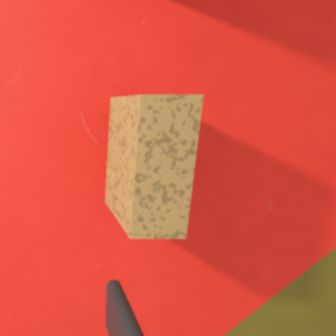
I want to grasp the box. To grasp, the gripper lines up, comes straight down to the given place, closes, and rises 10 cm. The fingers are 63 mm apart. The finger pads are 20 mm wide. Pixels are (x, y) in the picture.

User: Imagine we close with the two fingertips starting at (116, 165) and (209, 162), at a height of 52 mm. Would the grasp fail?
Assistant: No
